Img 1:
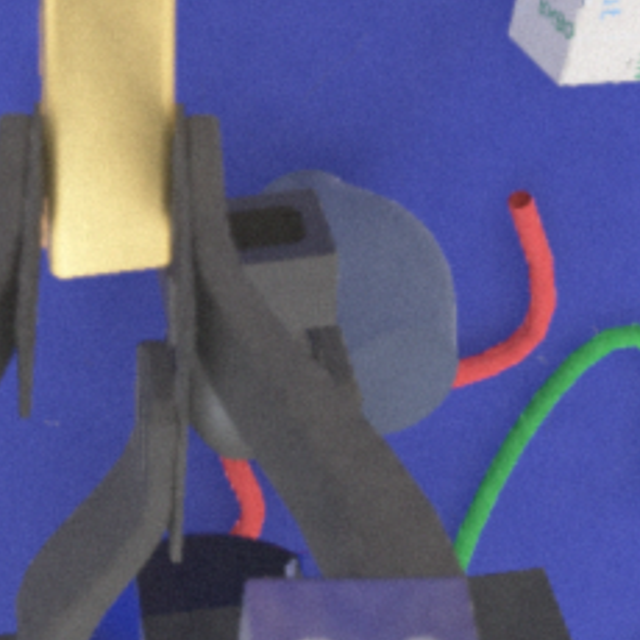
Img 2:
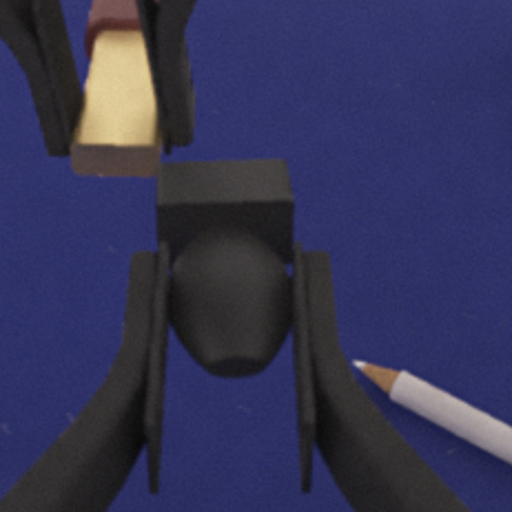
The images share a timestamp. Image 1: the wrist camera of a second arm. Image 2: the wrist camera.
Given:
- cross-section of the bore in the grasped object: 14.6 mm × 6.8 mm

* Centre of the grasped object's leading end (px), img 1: [244, 229]
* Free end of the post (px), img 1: [109, 253]
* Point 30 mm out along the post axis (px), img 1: [110, 440]
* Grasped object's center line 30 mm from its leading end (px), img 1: [246, 405]
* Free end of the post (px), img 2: [115, 160]
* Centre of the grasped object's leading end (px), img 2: [221, 192]
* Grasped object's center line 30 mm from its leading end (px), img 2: [232, 323]
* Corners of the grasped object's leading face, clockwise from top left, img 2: [155, 161], [287, 157], [285, 221], [158, 226]
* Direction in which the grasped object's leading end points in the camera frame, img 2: [-0.07, -0.49, 0.87]
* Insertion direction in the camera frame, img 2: [-0.02, -0.47, 0.88]
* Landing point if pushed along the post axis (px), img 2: [221, 183]
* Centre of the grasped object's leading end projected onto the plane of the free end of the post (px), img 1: [245, 215]
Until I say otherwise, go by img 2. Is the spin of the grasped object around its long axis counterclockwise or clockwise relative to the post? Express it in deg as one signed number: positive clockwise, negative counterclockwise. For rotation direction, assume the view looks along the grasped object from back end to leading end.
-2
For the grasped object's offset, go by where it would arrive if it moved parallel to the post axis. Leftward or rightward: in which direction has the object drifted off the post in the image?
Rightward
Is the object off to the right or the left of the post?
It's off to the right.
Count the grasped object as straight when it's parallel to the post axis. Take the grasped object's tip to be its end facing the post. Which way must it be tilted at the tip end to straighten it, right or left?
right
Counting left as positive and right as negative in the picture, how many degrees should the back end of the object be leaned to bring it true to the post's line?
3°
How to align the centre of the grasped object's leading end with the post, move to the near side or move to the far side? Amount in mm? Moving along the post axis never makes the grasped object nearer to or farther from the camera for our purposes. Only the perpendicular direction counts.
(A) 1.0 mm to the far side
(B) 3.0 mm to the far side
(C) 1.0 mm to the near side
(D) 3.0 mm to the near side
D
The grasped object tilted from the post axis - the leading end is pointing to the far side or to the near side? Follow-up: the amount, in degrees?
Near side, 1°
